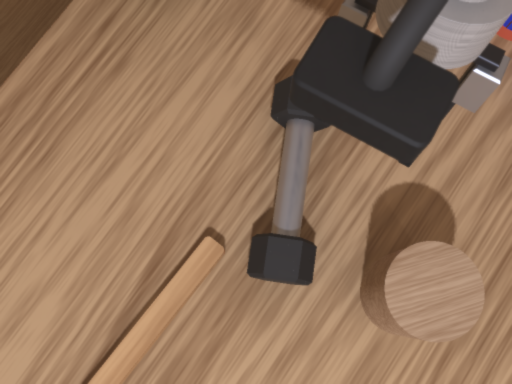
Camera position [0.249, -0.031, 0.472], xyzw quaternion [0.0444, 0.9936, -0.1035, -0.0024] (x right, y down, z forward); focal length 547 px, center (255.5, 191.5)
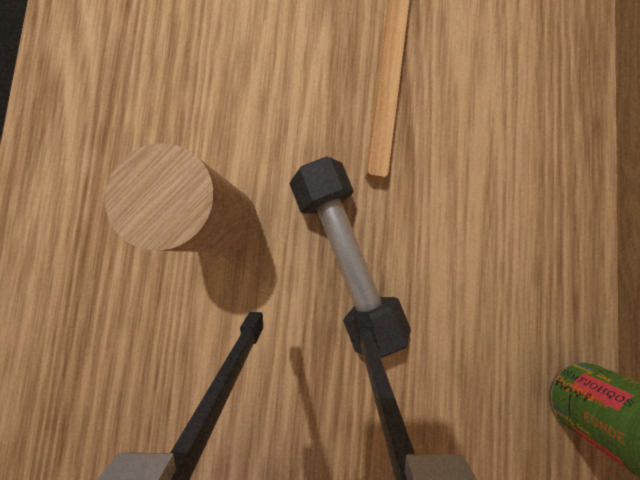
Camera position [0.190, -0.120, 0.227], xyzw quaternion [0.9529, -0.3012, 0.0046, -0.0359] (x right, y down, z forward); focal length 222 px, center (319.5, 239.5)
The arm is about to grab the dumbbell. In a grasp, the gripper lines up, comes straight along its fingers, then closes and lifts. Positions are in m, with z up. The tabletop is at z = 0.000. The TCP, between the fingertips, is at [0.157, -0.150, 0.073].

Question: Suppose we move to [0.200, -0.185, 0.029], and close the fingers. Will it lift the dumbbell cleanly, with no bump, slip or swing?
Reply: No
